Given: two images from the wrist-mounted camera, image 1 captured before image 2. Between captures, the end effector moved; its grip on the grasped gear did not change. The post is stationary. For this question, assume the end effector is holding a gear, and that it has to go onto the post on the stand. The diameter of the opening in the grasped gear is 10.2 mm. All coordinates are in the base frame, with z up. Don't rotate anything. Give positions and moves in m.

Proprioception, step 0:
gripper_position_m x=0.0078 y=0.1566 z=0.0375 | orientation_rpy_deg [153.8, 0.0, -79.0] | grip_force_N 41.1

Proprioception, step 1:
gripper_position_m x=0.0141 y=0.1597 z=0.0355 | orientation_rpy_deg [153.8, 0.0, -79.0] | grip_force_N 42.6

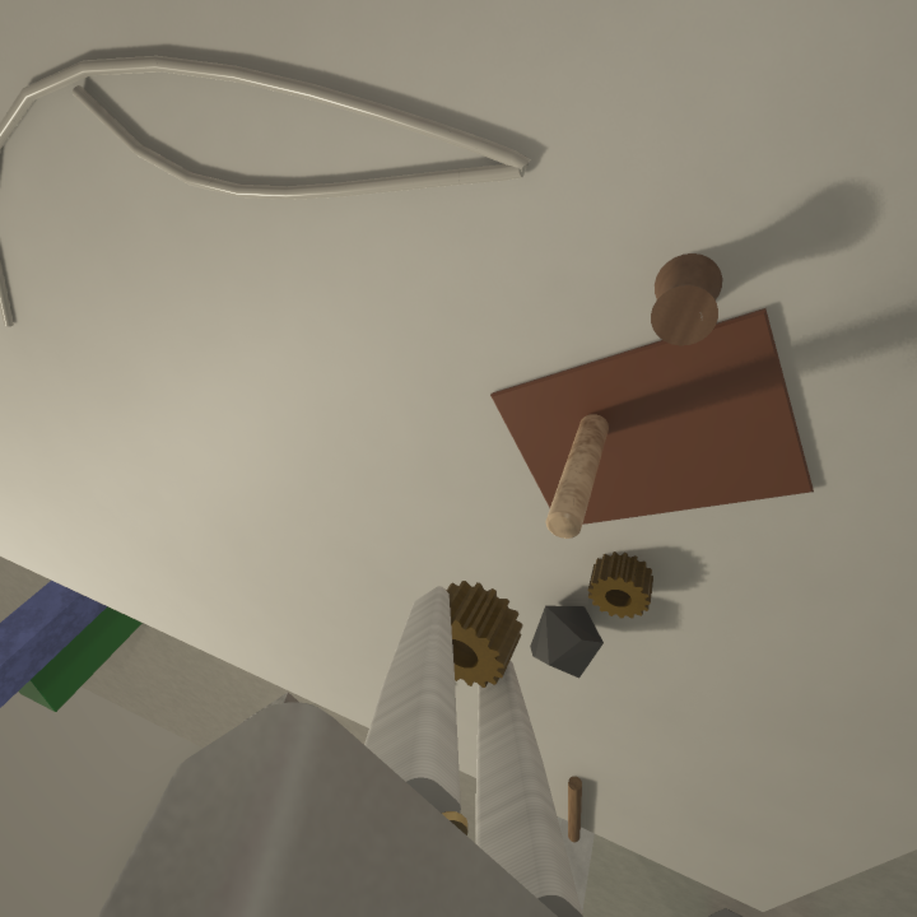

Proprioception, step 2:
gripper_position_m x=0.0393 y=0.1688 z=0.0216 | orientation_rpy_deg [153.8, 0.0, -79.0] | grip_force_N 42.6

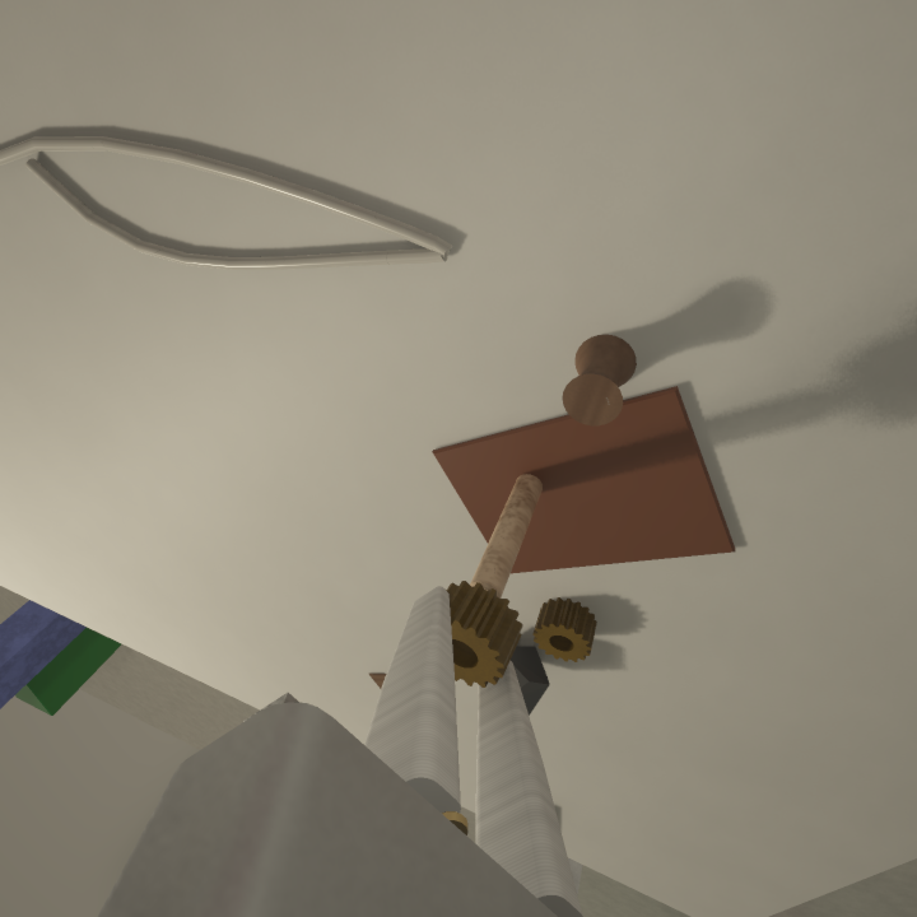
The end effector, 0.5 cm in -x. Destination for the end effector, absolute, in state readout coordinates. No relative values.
x=0.0343 y=0.1688 z=0.0216
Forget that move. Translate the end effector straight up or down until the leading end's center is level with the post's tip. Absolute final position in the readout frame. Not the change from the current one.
x=0.0393 y=0.1688 z=0.0141
